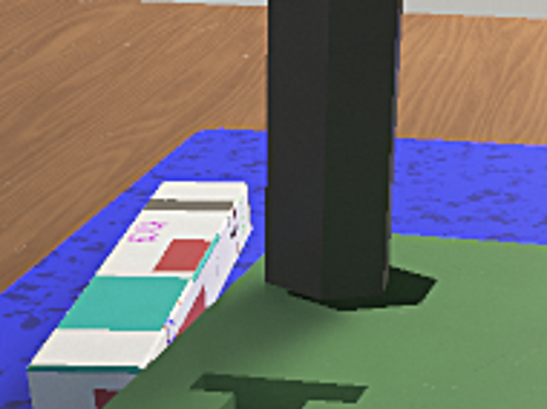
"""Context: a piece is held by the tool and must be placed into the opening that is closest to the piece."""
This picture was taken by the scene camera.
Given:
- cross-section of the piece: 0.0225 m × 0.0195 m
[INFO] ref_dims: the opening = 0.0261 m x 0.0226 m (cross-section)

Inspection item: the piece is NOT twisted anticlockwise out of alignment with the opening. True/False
False
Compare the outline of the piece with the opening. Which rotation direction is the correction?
Clockwise
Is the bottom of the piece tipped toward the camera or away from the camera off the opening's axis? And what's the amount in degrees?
away, 1°
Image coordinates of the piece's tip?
(328, 277)
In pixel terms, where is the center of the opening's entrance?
(363, 286)
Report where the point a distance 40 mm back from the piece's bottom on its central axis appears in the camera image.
(335, 26)
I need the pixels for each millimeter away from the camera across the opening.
1.9
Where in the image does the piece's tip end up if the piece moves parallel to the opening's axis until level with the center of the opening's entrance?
(328, 283)
